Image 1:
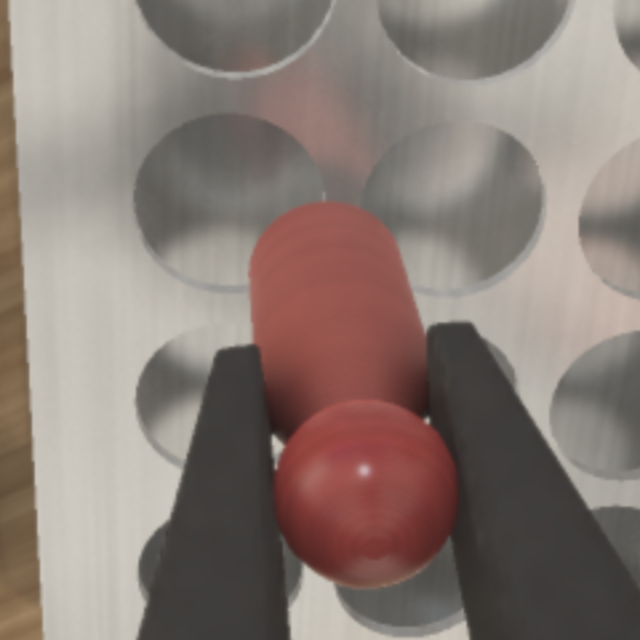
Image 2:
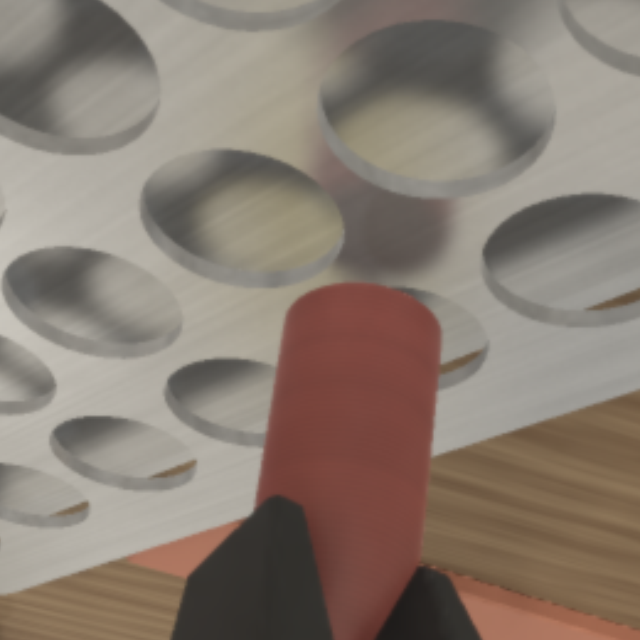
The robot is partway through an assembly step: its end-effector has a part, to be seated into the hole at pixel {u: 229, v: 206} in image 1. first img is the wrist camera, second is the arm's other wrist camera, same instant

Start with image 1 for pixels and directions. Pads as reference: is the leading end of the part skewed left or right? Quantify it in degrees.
0°

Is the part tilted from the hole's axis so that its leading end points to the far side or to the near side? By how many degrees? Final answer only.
0°

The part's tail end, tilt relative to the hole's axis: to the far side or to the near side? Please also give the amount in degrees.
0°

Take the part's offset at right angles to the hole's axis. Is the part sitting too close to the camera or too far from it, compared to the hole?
Too far

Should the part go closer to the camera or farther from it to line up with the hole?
Closer

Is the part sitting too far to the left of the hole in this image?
No

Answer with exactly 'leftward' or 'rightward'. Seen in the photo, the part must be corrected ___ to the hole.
leftward
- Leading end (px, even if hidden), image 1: [325, 271]
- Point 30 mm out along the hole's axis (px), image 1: [233, 340]
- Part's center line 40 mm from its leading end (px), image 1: [365, 492]
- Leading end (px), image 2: [363, 328]
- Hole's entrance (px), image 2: [395, 343]
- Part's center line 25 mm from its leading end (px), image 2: [333, 559]
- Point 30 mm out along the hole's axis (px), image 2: [366, 600]
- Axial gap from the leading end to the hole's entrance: 6 mm
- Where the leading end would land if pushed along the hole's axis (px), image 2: [369, 281]
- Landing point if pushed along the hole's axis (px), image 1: [321, 249]

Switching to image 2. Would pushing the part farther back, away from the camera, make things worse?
No

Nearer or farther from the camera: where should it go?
farther
